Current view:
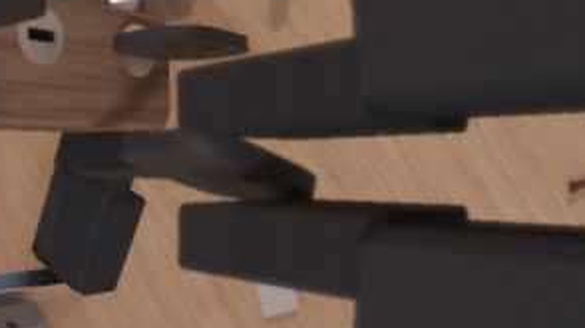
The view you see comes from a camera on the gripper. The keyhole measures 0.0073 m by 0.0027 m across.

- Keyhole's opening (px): [41, 35]
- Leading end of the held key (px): [79, 169]
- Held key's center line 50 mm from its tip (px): [249, 168]
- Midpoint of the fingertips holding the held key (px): [242, 169]
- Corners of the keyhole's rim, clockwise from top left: [27, 26], [54, 31], [54, 43], [27, 39]
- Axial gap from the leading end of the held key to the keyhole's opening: 5.4 mm
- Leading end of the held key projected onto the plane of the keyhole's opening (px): [62, 169]
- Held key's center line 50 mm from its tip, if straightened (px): [291, 177]

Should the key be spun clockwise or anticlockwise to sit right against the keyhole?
anticlockwise

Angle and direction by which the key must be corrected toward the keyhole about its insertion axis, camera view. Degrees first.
17° counterclockwise

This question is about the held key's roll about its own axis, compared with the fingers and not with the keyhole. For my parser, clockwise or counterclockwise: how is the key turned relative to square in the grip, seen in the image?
clockwise

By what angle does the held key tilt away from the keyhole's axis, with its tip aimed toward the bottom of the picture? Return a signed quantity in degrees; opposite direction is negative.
+3

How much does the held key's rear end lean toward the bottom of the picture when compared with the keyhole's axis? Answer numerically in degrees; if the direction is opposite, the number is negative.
-3

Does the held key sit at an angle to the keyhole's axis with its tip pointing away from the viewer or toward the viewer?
Away

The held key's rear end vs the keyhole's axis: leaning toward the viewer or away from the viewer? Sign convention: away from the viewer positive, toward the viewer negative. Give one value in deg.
-12

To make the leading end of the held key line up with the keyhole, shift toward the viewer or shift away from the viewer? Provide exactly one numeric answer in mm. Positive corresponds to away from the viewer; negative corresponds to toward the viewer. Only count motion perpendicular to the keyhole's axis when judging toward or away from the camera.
-2.5

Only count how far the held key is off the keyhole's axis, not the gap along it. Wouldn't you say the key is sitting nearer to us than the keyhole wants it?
No
